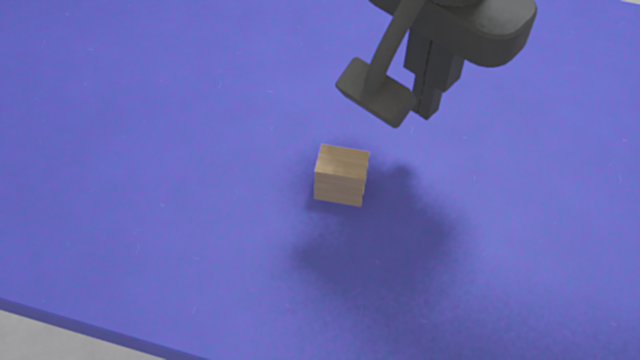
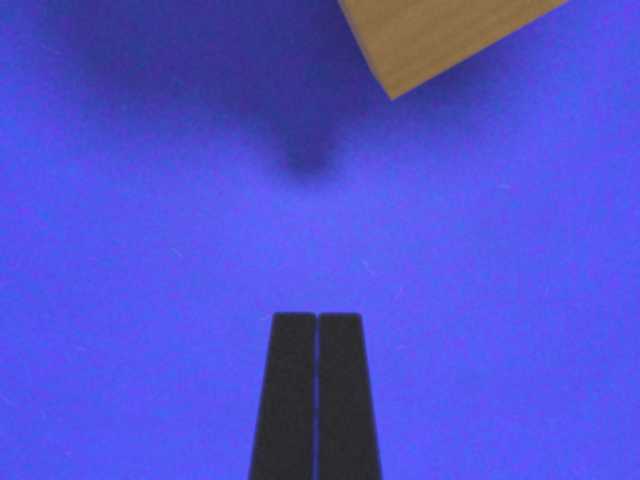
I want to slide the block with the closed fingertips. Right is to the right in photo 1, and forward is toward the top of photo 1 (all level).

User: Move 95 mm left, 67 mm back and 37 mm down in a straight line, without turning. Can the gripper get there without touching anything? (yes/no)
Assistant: no
